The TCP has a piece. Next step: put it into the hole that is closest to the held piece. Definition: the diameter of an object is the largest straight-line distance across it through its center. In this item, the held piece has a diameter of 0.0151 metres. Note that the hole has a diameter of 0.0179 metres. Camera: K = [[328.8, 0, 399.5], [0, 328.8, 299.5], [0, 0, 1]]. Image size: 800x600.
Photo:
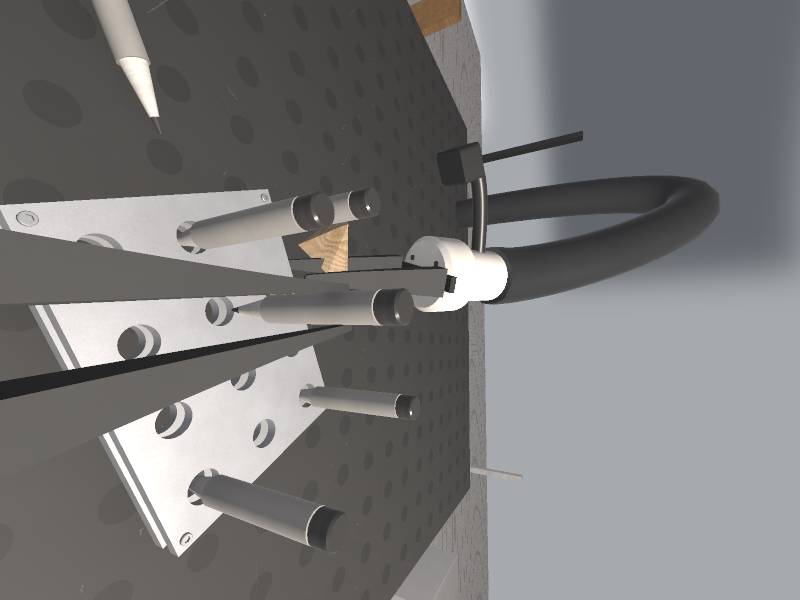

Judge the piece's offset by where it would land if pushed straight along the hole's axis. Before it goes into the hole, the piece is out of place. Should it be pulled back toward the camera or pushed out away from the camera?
Pulled back
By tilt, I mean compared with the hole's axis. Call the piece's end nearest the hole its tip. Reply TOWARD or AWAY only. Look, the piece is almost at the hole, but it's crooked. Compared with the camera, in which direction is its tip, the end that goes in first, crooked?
AWAY
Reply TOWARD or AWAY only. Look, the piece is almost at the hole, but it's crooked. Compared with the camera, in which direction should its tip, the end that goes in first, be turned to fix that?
TOWARD
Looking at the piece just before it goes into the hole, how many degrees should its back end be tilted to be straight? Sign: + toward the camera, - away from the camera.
-4°
